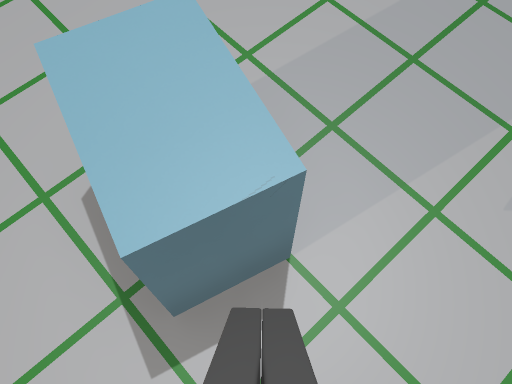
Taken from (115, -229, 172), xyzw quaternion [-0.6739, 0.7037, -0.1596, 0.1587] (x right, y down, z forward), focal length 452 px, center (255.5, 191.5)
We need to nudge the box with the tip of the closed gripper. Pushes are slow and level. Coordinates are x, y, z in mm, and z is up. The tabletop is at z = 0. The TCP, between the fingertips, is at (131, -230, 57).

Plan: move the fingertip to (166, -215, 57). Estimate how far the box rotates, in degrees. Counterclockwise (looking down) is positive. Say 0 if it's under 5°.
0

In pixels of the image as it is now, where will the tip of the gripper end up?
(203, 208)
